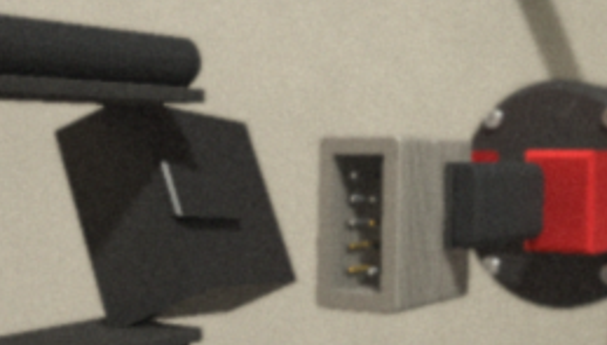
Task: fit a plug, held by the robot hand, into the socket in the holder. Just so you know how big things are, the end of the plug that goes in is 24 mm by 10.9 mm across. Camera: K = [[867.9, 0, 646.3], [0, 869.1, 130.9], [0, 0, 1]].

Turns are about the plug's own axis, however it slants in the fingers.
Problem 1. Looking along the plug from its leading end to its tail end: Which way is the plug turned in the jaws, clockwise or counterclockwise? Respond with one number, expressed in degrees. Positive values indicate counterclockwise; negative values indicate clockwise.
-24.3
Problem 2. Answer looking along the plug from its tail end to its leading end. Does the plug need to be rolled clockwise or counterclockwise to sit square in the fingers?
clockwise
